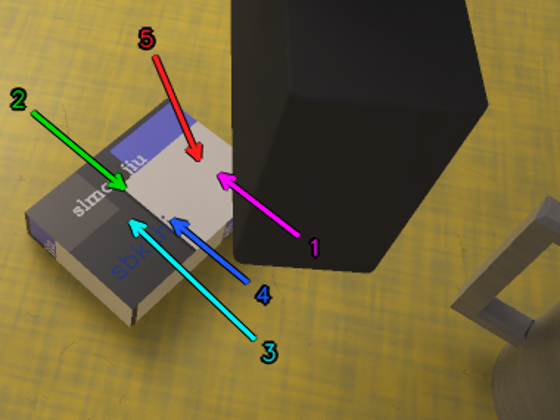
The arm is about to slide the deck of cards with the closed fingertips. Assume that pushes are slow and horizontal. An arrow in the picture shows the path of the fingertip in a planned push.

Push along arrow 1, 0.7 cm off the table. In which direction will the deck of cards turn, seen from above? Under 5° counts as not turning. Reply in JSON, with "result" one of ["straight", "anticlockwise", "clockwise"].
{"result": "anticlockwise"}
